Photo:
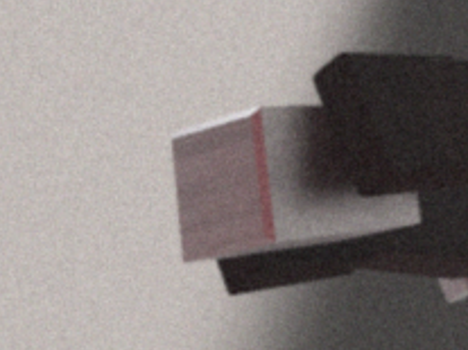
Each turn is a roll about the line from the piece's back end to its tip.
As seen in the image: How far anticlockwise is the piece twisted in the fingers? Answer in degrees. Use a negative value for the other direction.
-19
